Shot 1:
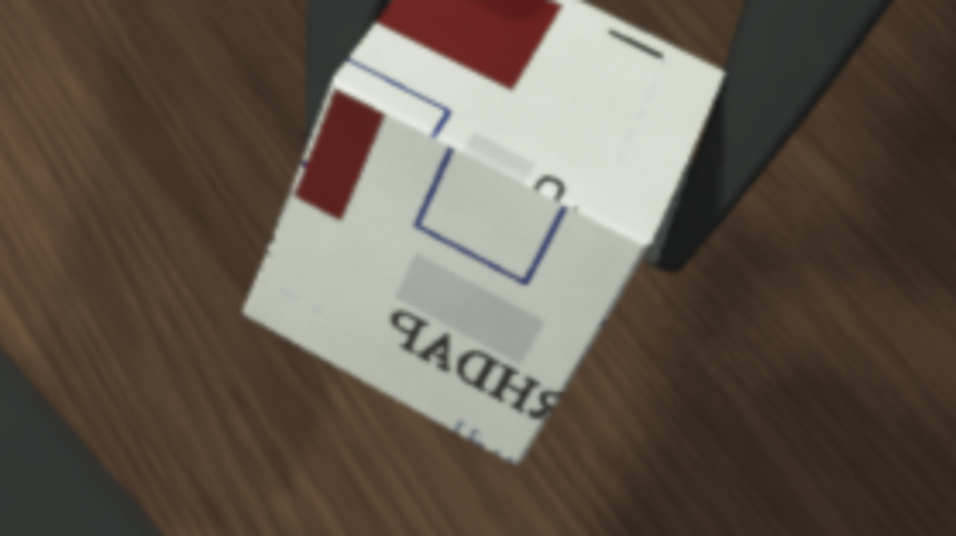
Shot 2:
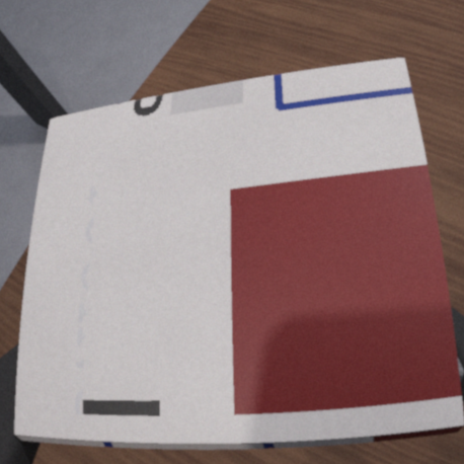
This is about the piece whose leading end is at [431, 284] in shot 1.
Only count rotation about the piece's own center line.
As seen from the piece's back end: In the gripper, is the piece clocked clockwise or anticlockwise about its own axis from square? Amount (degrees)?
13 deg anticlockwise
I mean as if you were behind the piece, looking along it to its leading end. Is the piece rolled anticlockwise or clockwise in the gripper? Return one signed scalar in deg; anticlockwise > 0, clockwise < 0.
13
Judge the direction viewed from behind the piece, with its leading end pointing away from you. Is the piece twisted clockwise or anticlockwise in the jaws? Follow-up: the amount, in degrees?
13 deg anticlockwise
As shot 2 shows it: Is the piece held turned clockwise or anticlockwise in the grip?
anticlockwise
